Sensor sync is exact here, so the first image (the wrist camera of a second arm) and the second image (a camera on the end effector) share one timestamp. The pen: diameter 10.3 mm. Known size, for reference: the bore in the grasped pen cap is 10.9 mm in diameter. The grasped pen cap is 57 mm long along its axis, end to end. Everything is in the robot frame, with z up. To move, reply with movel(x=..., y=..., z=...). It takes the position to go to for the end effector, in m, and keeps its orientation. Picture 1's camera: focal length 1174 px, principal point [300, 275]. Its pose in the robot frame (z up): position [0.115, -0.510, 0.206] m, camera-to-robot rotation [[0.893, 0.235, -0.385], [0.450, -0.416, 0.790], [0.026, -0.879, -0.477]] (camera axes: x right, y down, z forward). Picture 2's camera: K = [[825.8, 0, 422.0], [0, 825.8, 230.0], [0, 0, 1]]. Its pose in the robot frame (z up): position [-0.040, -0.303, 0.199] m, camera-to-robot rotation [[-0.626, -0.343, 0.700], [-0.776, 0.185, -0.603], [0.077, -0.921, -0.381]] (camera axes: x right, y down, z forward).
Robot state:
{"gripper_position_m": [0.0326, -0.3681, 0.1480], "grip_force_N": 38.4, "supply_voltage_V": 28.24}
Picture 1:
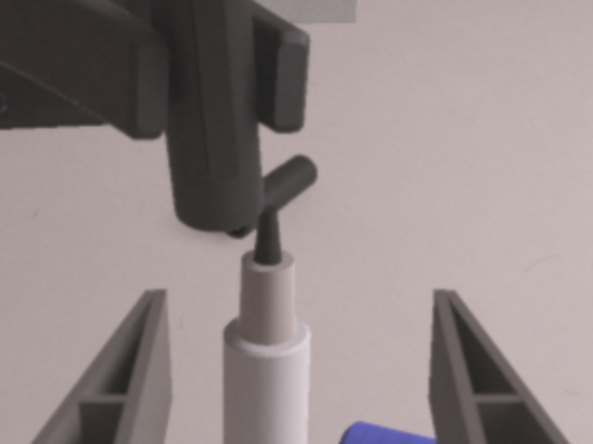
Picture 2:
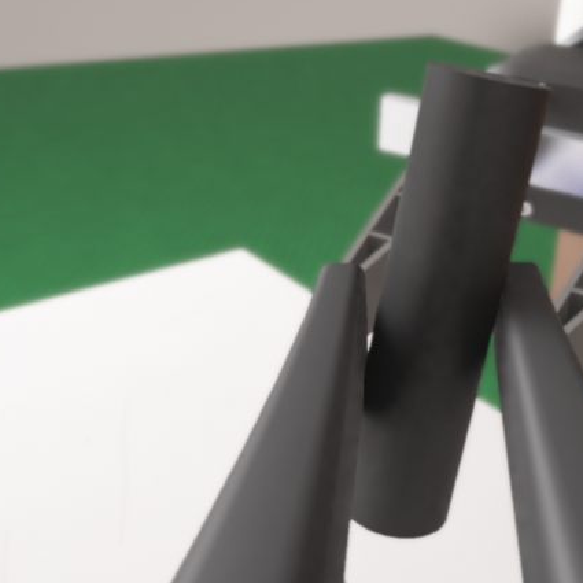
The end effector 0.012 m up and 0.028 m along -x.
movel(x=0.0046, y=-0.3681, z=0.1600)

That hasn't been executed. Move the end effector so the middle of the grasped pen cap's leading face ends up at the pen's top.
movel(x=0.0368, y=-0.3588, z=0.1448)
